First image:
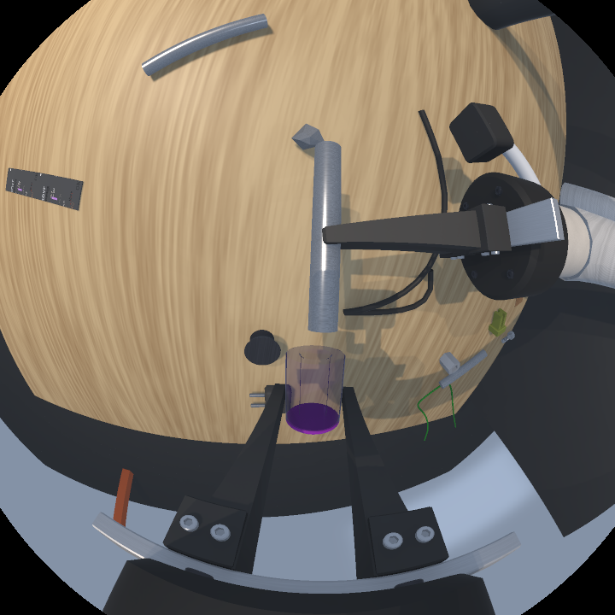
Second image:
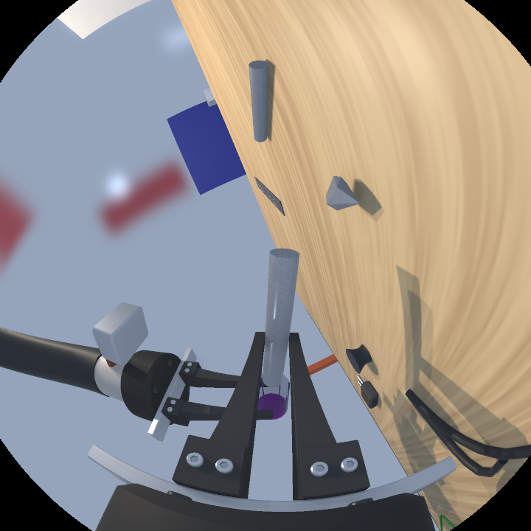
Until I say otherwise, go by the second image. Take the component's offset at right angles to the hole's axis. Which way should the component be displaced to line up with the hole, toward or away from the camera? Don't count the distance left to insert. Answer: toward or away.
away
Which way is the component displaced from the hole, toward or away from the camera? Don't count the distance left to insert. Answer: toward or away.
toward
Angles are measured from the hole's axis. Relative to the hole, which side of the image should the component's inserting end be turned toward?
Right
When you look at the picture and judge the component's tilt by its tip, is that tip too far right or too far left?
The tip is too far left.
